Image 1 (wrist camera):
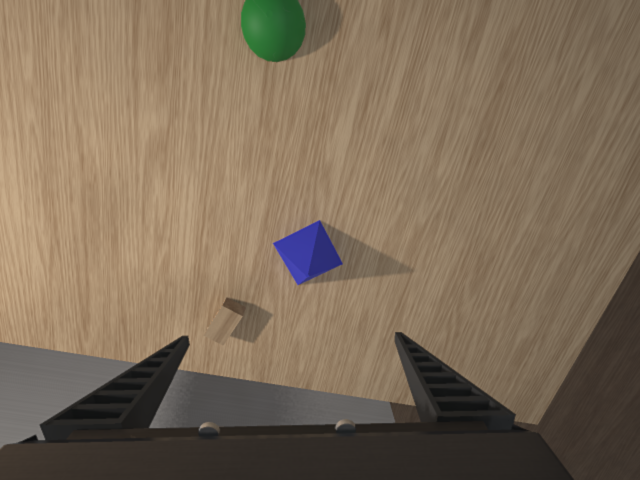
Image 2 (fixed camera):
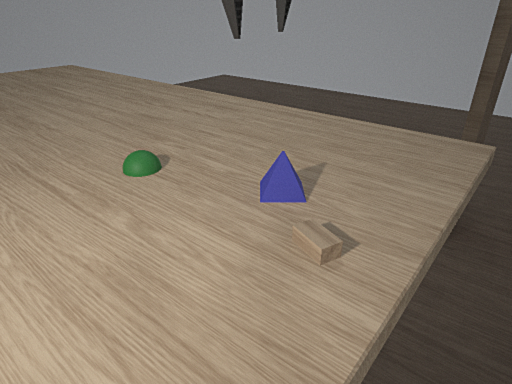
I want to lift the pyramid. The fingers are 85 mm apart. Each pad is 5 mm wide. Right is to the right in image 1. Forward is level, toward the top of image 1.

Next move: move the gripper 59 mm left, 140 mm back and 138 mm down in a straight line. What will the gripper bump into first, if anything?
Nothing
